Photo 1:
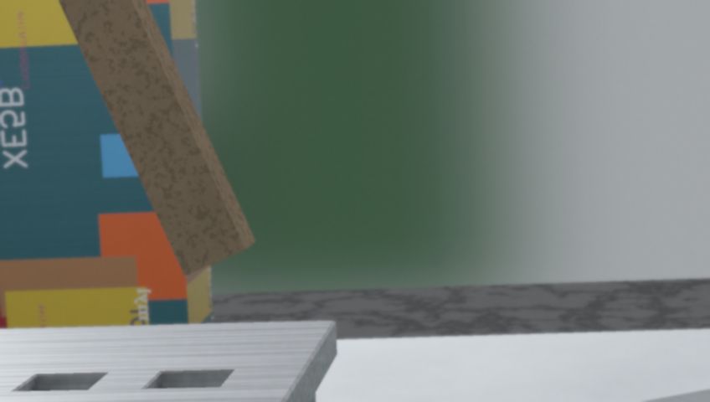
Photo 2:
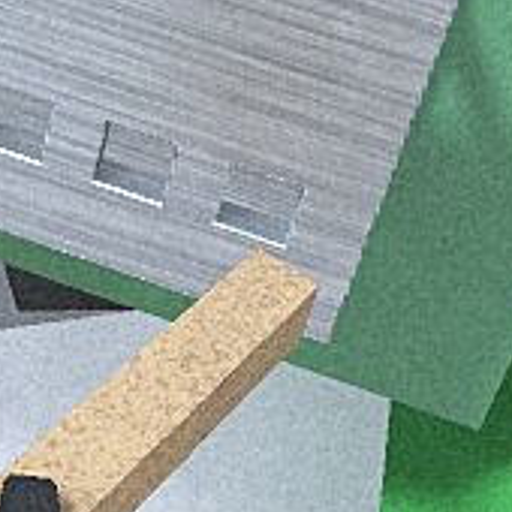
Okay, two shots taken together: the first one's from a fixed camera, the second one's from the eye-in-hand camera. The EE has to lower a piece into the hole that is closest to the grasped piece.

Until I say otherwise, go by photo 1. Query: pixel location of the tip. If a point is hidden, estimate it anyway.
(220, 258)
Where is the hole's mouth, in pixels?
(189, 378)
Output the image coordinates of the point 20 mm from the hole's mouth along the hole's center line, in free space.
(180, 231)
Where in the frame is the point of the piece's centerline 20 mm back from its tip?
(158, 121)
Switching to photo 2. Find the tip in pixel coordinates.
(279, 294)
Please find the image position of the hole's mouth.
(259, 206)
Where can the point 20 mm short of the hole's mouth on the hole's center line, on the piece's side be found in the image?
(233, 301)
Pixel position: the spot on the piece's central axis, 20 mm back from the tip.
(192, 376)
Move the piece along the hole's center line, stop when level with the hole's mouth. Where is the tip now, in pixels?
(296, 217)
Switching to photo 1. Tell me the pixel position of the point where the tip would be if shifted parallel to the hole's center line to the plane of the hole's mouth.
(227, 377)
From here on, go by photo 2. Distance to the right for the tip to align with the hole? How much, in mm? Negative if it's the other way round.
-5.2
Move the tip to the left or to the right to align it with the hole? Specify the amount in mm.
5.2 mm left
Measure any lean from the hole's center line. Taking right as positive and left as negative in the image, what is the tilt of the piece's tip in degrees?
22°
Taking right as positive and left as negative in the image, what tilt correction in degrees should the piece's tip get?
-22°
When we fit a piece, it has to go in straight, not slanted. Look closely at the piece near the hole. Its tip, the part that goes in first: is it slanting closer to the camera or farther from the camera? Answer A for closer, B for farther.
B
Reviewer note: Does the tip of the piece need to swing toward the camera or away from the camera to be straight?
The tip needs to swing 2° toward the camera.
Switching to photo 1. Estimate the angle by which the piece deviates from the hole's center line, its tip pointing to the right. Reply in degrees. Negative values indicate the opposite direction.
21
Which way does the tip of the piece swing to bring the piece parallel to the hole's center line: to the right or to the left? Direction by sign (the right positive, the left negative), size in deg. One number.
-21
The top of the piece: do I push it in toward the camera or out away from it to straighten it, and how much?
In toward the camera, 5 degrees
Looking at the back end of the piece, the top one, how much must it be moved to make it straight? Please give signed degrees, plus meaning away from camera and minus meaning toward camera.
-5°
